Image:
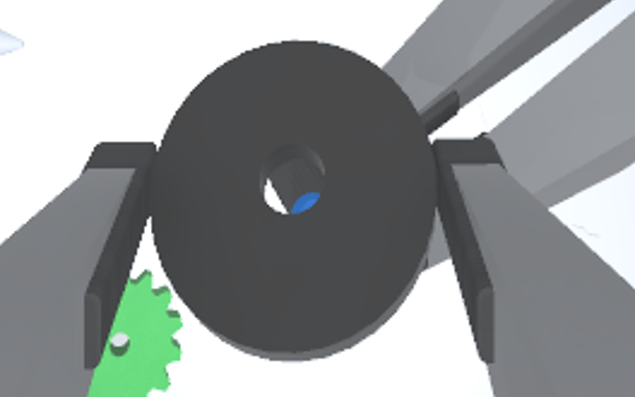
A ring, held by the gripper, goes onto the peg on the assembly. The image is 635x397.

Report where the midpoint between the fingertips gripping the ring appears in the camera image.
(294, 166)

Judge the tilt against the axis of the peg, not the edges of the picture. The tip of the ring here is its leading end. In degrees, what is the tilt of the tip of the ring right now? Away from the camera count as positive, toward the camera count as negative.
+2.4°

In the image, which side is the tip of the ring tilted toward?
Right

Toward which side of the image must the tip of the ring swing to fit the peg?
Left

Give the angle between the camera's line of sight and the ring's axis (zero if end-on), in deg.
17.8

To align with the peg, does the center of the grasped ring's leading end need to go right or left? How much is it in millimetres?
3 mm right

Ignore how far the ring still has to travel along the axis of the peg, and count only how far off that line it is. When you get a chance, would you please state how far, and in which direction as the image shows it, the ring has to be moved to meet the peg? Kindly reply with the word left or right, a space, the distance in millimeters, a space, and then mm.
right 3 mm

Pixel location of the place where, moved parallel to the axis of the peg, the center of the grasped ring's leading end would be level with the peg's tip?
(297, 213)

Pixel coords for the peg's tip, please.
(312, 212)

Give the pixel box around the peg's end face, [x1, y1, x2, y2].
[301, 199, 324, 224]

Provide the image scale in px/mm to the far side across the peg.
6.4

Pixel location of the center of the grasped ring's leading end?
(296, 192)

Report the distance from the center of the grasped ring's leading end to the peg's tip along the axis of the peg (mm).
9

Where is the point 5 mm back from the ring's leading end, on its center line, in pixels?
(293, 182)
